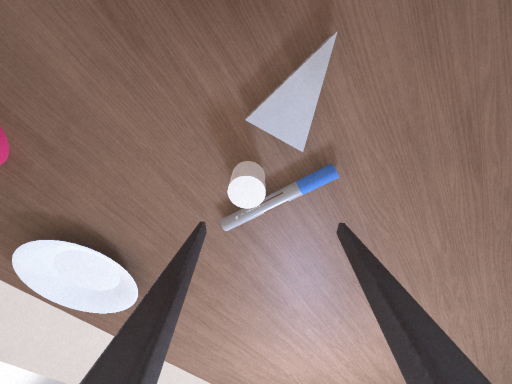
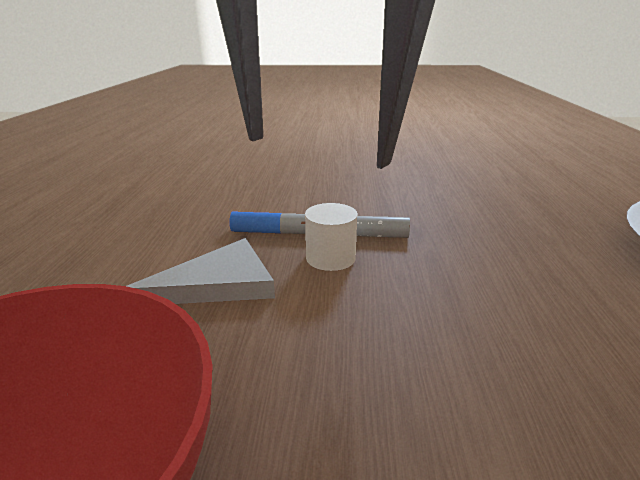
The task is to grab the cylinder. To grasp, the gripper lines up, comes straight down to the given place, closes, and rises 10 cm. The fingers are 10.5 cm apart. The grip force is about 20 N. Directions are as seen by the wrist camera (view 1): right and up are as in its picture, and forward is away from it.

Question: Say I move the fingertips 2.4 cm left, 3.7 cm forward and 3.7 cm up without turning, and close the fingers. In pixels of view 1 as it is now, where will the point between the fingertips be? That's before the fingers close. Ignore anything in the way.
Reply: (244, 182)

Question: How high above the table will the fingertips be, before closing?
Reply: 2.1 cm

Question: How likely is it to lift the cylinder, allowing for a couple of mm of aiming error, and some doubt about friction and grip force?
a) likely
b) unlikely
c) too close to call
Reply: a

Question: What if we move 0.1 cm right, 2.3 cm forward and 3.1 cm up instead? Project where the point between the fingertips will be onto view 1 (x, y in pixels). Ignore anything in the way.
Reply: (270, 189)

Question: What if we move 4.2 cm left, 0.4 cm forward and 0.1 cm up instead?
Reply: (219, 225)
